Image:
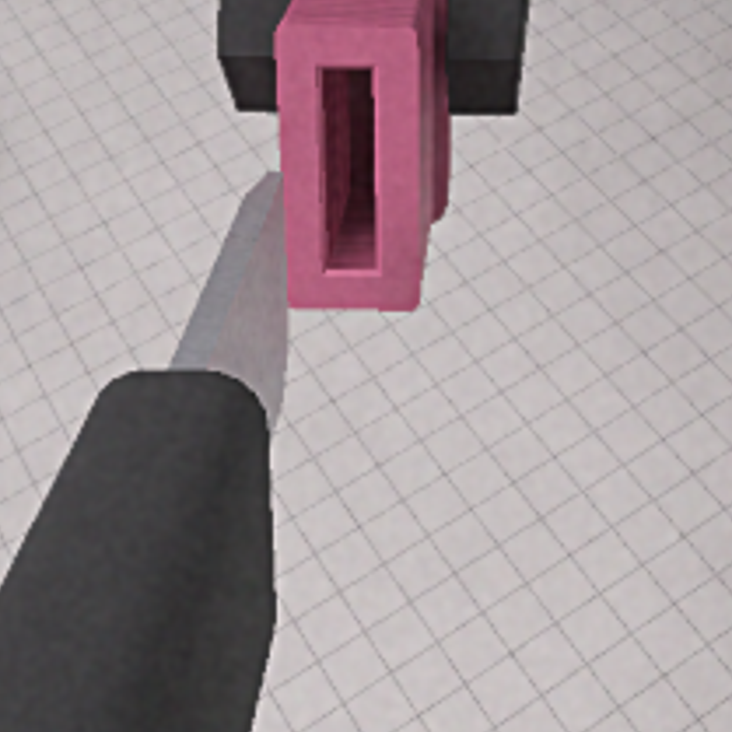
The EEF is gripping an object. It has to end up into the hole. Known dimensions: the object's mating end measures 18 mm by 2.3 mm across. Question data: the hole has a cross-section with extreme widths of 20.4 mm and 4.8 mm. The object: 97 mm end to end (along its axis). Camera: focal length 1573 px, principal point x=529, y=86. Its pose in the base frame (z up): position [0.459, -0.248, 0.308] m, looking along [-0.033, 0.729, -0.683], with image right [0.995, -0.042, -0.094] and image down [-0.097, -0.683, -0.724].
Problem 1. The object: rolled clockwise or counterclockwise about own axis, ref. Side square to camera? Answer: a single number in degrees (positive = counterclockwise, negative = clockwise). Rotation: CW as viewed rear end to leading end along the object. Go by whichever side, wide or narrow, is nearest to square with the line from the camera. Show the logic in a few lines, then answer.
Across its leading end, its midline runs from x=272, y=258 to x=286, y=258
Square to the camera, that would run from x=272, y=255 to x=286, y=260
So it's rolled about 20° counterclockwise
=> +20
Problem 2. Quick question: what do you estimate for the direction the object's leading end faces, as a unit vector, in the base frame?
[0.00, 0.91, -0.42]
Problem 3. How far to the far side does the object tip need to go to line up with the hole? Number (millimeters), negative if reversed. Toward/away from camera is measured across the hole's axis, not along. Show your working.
Leading end at x=279, y=258, hole at x=349, y=172
Gap along the axis ≈ 18.7 mm
Pushed straight in, it lands at x=309, y=174
Its miss has a component of 12.9 px to the far side
Scale that way ≈ 9.81 px/mm
Offset = 12.9 / 9.81 = 1.3 mm
=> -1.3
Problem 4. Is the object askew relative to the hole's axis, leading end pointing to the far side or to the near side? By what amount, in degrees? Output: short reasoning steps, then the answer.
If it were straight, the object would be seen about 26° from end-on
It's seen about 26° from end-on
Its rear end leans 26 - 26 = 0°
=> 0 degrees
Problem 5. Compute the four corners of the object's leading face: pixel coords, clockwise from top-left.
x=269, y=172, x=283, y=172, x=289, y=341, x=276, y=340
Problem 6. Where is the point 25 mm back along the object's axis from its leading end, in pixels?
x=224, y=413
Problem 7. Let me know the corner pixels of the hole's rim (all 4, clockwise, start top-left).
x=321, y=69, x=372, y=70, x=376, y=272, x=327, y=271
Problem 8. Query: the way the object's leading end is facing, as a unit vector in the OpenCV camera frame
[0.00, -0.32, 0.95]
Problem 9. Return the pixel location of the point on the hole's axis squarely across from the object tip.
x=324, y=256
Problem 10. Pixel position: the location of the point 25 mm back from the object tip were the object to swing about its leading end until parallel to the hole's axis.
x=224, y=413
